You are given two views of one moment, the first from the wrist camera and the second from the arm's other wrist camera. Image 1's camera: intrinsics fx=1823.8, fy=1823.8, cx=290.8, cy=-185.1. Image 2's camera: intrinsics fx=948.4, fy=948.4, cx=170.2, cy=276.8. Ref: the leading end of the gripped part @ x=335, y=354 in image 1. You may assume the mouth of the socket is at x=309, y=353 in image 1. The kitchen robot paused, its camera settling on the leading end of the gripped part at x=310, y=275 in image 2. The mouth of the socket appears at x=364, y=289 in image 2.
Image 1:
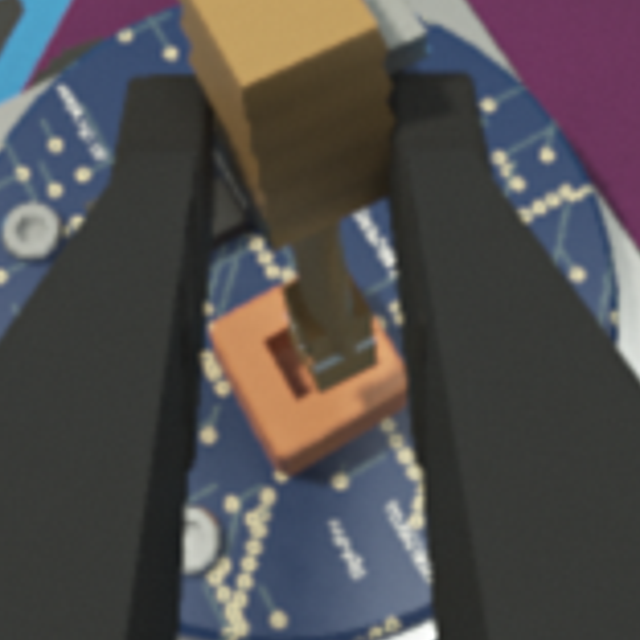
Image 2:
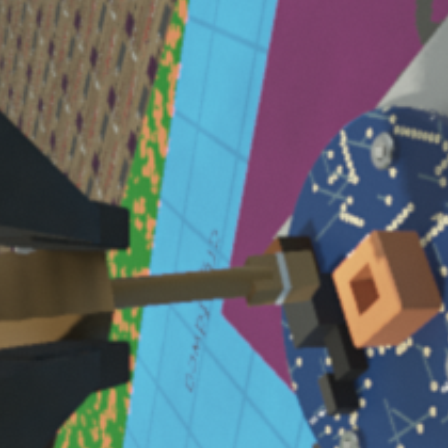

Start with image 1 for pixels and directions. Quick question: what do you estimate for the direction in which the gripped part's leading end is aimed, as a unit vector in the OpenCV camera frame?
[0.10, 0.68, 0.73]
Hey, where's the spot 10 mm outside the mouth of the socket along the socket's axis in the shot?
x=309, y=321
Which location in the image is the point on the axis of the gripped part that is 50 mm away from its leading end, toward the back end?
x=277, y=17
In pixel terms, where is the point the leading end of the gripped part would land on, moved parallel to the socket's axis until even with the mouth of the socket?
x=334, y=391
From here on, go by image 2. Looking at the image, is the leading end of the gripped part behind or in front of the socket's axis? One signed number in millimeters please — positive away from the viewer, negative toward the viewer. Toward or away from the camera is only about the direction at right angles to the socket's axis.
-3.6
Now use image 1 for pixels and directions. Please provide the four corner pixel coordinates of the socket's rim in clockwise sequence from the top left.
x=262, y=340, x=322, y=306, x=357, y=366, x=296, y=401
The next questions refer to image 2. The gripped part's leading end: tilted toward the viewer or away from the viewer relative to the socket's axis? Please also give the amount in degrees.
Toward, 10.6 degrees
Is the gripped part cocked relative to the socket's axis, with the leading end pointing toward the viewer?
Yes
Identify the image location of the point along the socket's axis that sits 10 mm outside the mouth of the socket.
x=310, y=290
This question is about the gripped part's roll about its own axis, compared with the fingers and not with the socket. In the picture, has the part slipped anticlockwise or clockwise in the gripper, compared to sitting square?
anticlockwise
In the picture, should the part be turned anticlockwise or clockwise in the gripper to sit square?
clockwise
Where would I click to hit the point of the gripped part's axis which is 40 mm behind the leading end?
x=51, y=300
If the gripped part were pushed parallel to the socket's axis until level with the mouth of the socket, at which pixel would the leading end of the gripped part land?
x=376, y=275
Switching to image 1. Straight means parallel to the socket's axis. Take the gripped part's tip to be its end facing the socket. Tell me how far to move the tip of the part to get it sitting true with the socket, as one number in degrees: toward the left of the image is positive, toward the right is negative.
5.1°
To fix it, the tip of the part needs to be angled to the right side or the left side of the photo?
It needs to be angled to the left side.
